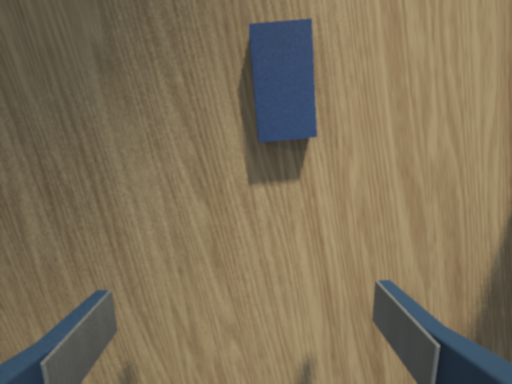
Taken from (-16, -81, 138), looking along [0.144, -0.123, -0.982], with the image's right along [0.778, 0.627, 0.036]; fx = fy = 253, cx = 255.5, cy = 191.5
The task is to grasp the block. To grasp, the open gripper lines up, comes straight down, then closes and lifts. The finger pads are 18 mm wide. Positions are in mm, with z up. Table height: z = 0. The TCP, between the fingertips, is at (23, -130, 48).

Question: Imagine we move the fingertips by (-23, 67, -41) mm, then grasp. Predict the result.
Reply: It's held firmly, and lifts cleanly.
